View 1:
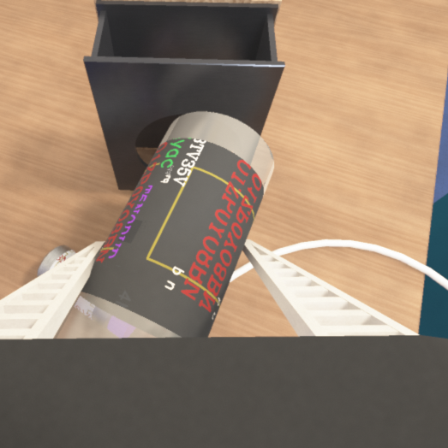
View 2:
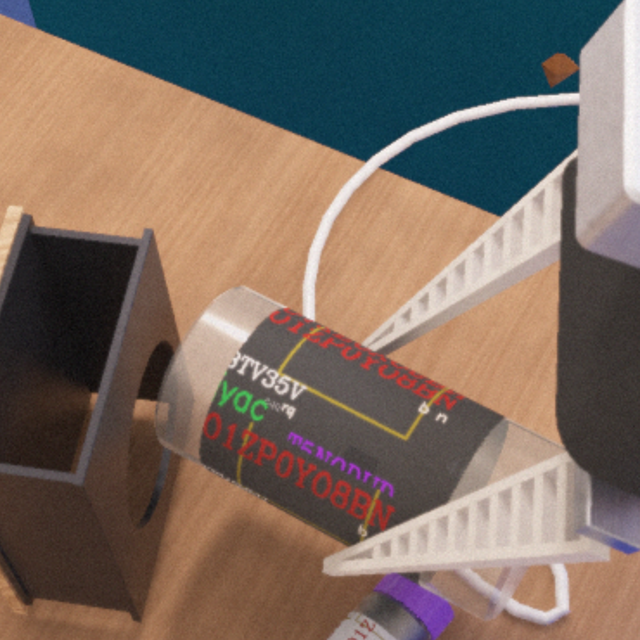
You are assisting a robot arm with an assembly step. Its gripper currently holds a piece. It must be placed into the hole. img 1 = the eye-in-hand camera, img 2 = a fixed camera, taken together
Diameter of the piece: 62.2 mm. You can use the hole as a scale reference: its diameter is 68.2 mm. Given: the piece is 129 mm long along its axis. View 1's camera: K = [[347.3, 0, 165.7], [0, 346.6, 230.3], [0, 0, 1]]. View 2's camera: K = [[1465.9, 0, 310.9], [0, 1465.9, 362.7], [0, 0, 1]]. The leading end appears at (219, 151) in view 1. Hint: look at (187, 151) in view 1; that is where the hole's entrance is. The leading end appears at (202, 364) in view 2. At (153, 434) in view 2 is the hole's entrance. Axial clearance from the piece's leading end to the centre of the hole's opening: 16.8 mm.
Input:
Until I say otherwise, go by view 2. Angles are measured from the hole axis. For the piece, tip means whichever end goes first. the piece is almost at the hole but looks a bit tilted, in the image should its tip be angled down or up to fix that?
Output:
its tip should be angled down.

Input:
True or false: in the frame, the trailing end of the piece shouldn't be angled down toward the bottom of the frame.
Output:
True

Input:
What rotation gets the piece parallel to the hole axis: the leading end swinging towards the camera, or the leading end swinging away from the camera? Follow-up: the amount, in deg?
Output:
9° towards

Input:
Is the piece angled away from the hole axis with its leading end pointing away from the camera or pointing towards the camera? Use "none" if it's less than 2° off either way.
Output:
away

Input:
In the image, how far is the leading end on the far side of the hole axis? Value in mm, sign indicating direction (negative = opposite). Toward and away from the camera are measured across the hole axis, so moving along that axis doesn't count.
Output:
-13

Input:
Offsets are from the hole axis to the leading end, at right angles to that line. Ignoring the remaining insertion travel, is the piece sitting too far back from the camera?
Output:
No.
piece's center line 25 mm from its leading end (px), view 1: (203, 187)
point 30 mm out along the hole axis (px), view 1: (185, 192)
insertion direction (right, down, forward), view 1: [0.06, -0.91, 0.41]
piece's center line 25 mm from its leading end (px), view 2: (263, 396)
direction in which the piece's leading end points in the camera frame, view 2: [-0.86, -0.44, 0.27]
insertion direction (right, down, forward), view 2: [-0.98, -0.12, 0.13]
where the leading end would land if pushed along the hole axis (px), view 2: (155, 358)
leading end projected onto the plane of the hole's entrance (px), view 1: (219, 128)
